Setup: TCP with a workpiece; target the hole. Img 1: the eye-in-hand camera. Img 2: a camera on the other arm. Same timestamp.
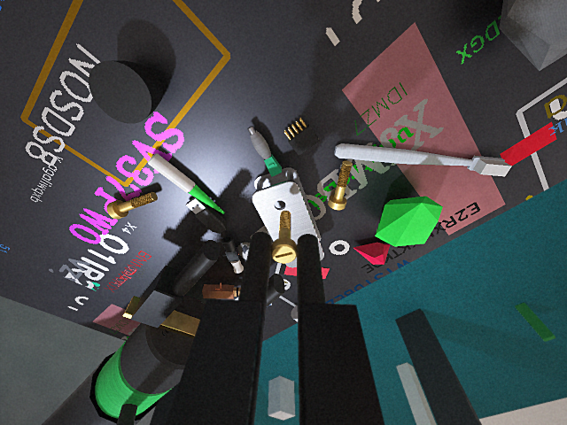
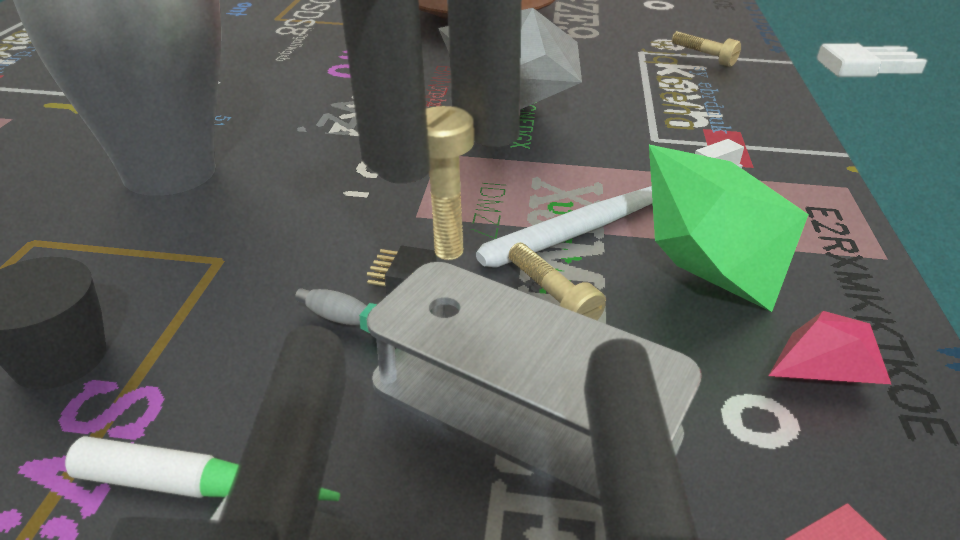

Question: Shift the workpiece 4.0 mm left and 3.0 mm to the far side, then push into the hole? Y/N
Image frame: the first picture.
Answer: No. Swing the workpiece's back end 3 degrees right, pivoting on its leading end. Then make that move, and push it straight in.
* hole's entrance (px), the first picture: (280, 205)
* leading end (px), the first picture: (285, 214)
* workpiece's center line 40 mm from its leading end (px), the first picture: (283, 254)
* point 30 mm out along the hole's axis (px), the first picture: (280, 230)
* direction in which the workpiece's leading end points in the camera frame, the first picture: [0.01, -0.57, 0.82]
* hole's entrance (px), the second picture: (444, 307)
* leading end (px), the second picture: (449, 251)
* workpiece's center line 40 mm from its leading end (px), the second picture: (441, 119)
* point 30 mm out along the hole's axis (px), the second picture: (443, 219)
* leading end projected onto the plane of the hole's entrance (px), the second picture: (449, 296)
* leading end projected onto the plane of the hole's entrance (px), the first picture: (285, 201)
